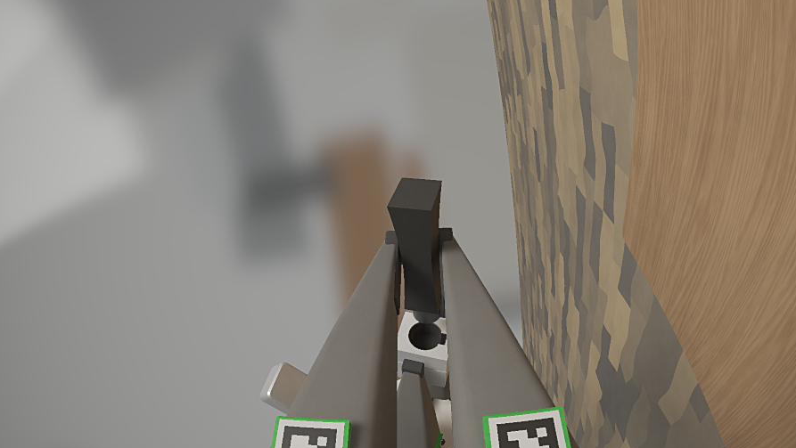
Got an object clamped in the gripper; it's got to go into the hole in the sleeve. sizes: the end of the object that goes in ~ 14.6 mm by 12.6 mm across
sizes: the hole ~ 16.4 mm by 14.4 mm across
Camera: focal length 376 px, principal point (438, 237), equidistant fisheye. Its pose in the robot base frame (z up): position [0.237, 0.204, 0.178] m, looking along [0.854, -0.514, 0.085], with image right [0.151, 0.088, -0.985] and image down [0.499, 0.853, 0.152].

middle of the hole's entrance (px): (425, 335)
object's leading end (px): (427, 312)
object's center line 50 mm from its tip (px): (418, 222)
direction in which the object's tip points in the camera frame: [0.04, 0.74, 0.67]
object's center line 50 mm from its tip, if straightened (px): (427, 229)
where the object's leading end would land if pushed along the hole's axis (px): (427, 326)
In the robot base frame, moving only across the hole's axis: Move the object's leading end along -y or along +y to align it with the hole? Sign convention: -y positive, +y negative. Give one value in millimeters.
-4.6
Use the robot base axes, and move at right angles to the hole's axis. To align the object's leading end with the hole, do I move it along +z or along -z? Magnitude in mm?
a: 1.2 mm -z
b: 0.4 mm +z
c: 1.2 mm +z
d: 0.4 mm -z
c
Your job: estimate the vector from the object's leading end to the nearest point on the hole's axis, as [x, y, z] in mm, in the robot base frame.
[-1.3, 4.6, 1.2]
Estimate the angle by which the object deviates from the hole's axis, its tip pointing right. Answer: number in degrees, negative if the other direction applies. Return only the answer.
3.3
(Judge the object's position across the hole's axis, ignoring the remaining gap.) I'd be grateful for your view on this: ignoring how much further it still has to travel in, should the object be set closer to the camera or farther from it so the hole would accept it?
closer
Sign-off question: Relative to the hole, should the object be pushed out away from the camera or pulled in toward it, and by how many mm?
In toward the camera, 4.8 mm
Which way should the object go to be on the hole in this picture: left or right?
left
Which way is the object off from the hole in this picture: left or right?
right
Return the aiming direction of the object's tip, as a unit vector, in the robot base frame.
[0.95, 0.29, 0.13]
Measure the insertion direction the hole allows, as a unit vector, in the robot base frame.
[0.96, 0.22, 0.19]
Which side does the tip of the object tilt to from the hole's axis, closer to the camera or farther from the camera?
closer
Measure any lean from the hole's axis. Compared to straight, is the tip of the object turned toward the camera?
Yes
